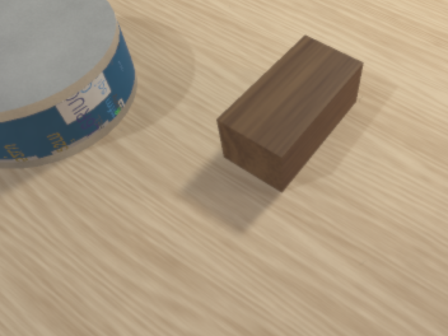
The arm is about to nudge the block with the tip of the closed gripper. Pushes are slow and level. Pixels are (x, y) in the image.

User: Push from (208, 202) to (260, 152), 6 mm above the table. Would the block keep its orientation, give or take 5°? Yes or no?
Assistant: Yes
